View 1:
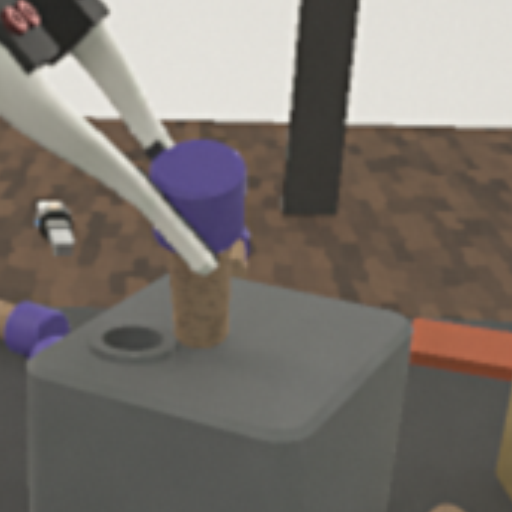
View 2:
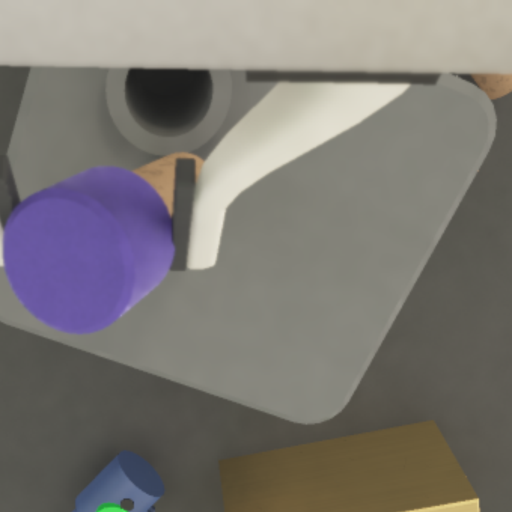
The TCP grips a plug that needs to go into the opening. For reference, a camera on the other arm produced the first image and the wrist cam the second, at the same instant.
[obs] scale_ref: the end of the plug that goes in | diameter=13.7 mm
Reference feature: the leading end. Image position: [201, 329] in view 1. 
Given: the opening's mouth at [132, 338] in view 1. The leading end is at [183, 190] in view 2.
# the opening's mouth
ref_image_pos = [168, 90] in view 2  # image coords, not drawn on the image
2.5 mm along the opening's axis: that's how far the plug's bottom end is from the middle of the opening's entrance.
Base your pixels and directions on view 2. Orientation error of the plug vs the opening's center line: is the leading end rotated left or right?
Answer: Right
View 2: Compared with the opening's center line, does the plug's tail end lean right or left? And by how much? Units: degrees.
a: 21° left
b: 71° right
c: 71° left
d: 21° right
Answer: a
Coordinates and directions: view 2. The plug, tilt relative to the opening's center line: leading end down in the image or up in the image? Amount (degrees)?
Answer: 1° down
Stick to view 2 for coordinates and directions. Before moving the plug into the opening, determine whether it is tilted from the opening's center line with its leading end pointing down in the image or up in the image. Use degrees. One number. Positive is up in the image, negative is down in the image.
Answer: -1
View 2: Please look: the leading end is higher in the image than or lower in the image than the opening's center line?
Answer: Lower
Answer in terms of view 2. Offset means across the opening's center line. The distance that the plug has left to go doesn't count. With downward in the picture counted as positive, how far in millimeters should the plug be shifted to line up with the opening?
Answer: -15.6 mm
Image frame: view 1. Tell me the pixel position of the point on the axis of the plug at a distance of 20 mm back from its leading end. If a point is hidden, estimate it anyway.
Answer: [199, 263]
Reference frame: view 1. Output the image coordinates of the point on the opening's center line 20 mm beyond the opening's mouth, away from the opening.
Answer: [134, 255]
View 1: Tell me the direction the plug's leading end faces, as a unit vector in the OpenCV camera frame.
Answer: [0.08, 0.64, 0.76]
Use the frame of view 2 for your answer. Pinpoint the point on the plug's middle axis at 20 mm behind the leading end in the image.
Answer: [138, 218]
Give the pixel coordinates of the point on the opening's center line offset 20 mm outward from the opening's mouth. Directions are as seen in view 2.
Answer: [170, 112]
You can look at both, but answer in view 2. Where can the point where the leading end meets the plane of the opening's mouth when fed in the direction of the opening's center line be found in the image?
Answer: [182, 187]
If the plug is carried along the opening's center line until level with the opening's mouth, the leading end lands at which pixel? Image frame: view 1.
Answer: [201, 339]
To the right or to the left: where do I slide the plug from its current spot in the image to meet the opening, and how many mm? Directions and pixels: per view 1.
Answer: To the left, 15.8 mm
